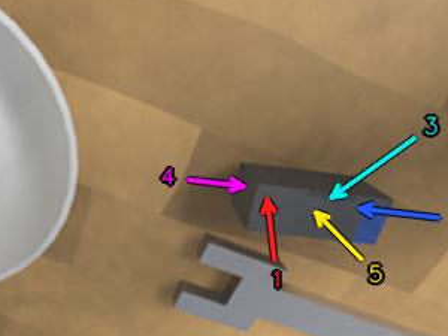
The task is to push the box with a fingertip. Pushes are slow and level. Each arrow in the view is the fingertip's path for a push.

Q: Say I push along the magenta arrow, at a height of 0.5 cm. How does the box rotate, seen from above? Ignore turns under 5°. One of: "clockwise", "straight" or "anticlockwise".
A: straight
